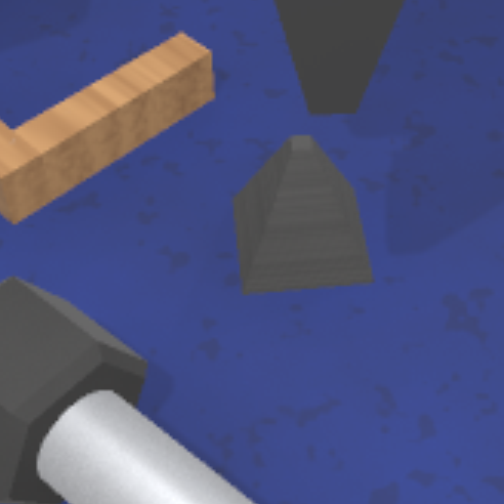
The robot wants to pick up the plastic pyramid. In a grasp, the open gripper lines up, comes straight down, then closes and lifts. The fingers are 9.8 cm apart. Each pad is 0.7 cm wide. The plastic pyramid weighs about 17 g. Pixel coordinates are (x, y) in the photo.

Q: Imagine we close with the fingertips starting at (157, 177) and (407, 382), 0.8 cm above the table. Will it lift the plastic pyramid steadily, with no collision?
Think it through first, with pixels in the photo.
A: Way in: clear.
The fingers overlap it by 1.0 cm from their tips.
They only catch its edge, so the first finger pushes it aside.
Answer: No
